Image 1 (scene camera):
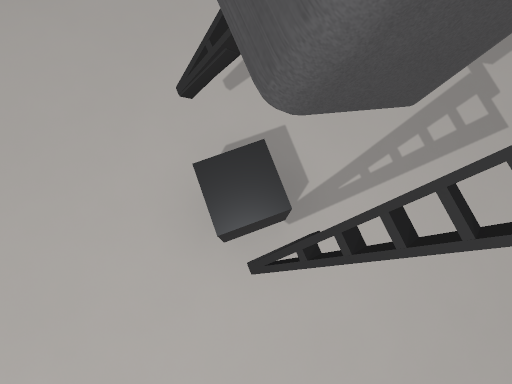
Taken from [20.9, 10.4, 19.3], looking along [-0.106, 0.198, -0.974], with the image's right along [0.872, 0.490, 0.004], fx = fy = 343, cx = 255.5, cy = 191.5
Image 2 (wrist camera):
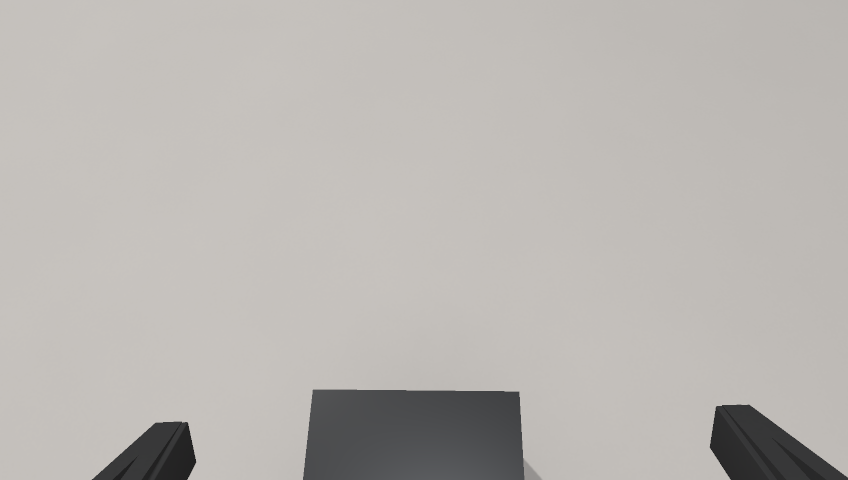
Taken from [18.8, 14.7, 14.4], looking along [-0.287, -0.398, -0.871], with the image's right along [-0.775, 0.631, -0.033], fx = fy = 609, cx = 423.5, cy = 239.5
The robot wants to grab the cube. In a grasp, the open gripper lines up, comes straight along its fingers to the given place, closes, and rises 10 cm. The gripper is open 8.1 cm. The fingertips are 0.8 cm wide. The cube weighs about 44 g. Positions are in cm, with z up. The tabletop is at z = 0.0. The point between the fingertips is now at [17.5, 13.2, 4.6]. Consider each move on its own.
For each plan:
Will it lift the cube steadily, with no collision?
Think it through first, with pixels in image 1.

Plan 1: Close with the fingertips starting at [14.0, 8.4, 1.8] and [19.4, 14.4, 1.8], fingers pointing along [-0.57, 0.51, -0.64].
Open fingertips: [116, 237] and [267, 187]
Their height above the table: 1.8 cm
Way in: a finger hits the cube at [281, 212].
Answer: No

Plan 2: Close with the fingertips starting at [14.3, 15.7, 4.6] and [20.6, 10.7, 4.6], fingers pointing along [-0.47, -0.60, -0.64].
Open fingertips: [185, 98] and [252, 260]
Their height above the table: 4.6 cm
Way in: clear.
Between the pads: nothing. They close 0.8 cm to the side of it.
Answer: No

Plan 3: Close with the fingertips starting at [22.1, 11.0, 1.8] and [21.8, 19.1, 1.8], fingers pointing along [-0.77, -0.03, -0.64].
Open fingertips: [281, 271] and [346, 135]
Their height above the table: 1.8 cm
Way in: clear.
Between the pads: nothing. They close 1.0 cm short of it.
Answer: No

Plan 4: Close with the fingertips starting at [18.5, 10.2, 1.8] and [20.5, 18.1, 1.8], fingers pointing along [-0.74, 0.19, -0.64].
Open fingertips: [210, 248] and [317, 140]
Their height above the table: 1.8 cm
Way in: clear.
The fingers overlap it by 2.5 cm from their tips.
Width at the pads: 3.9 cm
Once gripped, the pads press on it about 10° from head-on.
Weight: about 44 g
Center of mass: [242, 194]
The pads can hold that.
Answer: Yes

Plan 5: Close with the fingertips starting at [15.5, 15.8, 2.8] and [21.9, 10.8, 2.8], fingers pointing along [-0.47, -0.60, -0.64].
Open fingertips: [213, 123] and [276, 272]
Their height above the table: 2.8 cm
Way in: clear.
The fingers overlap it by 1.8 cm from their tips.
Width at the pads: 3.6 cm
Once gripped, the pads press on it head-on.
Weight: about 44 g
Center of mass: [242, 194]
The pads can hold that.
Answer: Yes

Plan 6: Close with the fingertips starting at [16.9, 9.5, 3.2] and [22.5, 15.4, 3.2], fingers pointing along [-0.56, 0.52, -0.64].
Open fingertips: [169, 245] and [333, 193]
Their height above the table: 3.2 cm
Way in: clear.
The fingers overlap it by 0.5 cm from their tips.
Width at the pads: 3.6 cm
Once gripped, the pads press on it head-on.
Weight: about 44 g
Center of mass: [242, 194]
The pads can hold that.
Answer: Yes
